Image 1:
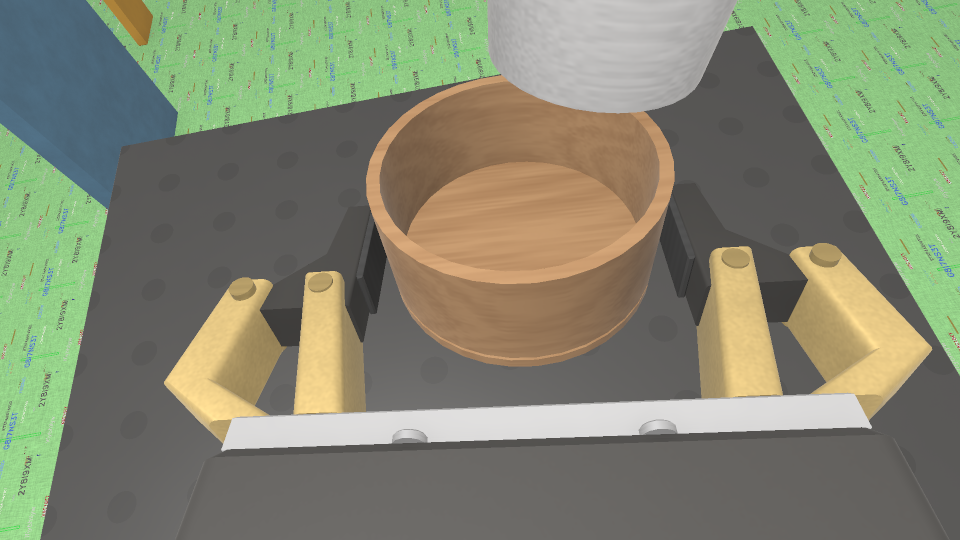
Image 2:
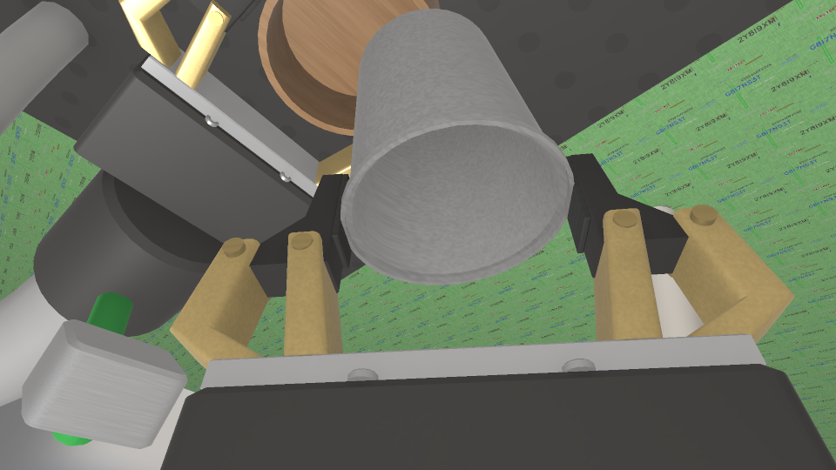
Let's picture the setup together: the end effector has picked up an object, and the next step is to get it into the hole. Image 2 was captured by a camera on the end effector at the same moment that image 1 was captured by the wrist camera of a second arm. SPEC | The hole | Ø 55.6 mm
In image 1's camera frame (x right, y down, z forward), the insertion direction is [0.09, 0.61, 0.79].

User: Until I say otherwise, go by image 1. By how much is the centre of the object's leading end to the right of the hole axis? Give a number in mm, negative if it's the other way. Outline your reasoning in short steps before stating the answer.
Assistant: Leading end at [594, 52], hole at [516, 161]
Gap along the axis ≈ 11.1 mm
Pushed straight in, it lands at [590, 99]
Its miss has a component of 72.7 px right
Scale that way ≈ 4.81 px/mm
Offset = 72.7 / 4.81 = 15.1 mm
Answer: +15.1

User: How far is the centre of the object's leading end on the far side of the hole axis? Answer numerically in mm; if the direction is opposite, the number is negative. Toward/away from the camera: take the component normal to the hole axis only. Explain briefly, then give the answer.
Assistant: Image 1: leading end at [594, 52], hole at [516, 161]
Image 2: leading end at [426, 77], hole at [351, 58]
Let g be the gap along the axis, d the offset away from image 1's camera, and s the offset to the right in image 1
s ≈ 15.1 mm
In image 1 it looks 20.7 mm out along the axis: 0.75 g + 0.66 d - 0.06 s = 20.7
In image 2 it looks -1.6 mm out along the axis: 0.44 g - 0.72 d + 0.53 s = -1.6
Solving: g = 11.1 mm, d = 20.1 mm
Answer: +20.1

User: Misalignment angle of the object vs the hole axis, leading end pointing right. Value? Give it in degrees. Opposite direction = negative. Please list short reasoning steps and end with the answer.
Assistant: Leading end at [594, 52]
10 mm back along its center line: [604, 1]
If it were straight, that would be at [598, 3]
The difference has a component of 6.5 px right
At about 5.4 px/mm, that's 6.5 / 5.4 = 1.2 mm
Its back end leans asin(1.2 / 10) = 7° that way, so its leading end points left
Answer: -7

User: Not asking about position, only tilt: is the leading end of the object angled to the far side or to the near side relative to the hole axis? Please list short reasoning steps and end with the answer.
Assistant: If it were straight, the object would be seen about 59° from end-on
It's seen about 63° from end-on
Its back end leans 63 - 59 = 4° to the far side, so its leading end points to the near side
Answer: Near side

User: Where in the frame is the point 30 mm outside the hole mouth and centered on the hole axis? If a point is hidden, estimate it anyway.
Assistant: [509, 15]

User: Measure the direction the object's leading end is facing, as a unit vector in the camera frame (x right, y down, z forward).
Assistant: [-0.04, 0.65, 0.76]

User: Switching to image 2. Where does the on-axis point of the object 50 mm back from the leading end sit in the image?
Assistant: [450, 184]

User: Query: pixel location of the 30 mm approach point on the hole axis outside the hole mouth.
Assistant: [340, 105]

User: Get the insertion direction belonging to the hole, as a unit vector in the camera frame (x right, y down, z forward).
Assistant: [0.01, -0.71, 0.70]

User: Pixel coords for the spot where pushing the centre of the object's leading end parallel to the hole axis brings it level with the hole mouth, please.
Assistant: [426, 61]

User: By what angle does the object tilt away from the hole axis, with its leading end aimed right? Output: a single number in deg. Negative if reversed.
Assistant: -7

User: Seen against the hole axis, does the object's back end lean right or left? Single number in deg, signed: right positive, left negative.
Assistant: +7
